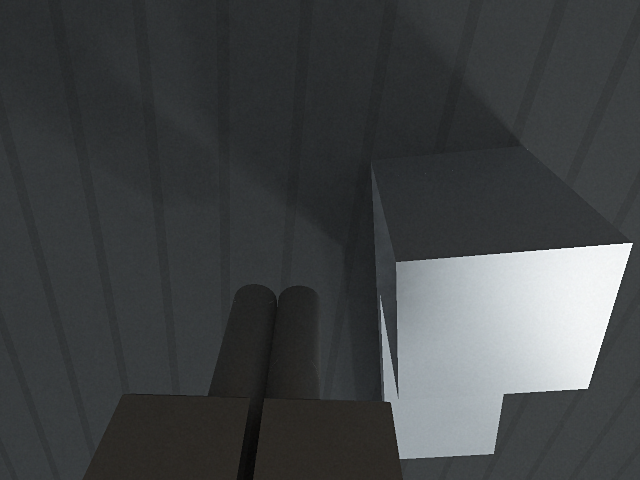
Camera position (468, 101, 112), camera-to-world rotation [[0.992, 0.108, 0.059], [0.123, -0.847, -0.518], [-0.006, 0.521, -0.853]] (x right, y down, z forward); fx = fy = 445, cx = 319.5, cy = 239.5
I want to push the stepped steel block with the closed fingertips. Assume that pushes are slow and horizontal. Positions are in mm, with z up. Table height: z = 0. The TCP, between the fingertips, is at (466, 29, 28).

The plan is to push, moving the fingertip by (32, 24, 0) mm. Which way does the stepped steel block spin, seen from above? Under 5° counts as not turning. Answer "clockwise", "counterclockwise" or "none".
clockwise

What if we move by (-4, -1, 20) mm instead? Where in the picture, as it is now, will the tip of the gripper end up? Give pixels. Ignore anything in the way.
(253, 370)
